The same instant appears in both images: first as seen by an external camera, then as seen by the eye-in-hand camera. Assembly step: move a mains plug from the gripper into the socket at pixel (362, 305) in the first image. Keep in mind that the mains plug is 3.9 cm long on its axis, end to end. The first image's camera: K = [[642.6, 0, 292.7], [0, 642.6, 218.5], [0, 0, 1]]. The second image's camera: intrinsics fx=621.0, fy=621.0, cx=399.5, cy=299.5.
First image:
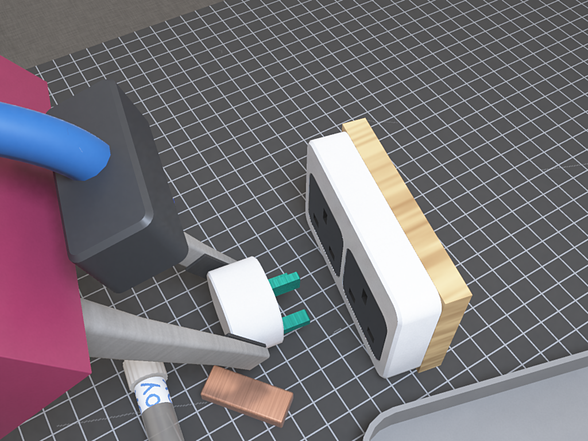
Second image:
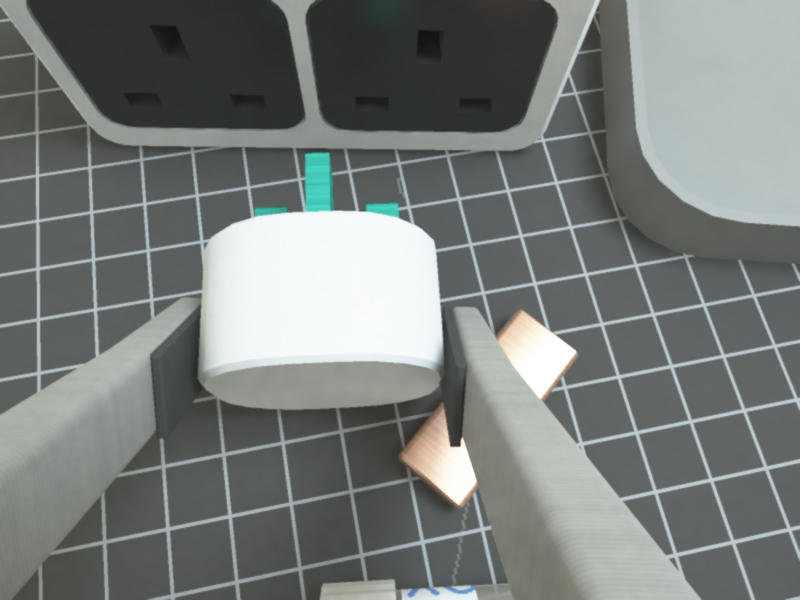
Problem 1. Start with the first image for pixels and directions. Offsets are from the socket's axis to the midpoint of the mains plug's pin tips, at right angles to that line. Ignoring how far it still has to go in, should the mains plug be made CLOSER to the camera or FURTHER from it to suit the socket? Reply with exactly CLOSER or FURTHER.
CLOSER

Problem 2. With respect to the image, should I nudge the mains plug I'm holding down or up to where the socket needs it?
down

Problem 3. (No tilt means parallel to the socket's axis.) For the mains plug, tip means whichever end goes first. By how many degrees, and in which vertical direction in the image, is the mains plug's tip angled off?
3° up

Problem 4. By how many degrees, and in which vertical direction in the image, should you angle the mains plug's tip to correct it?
3° down
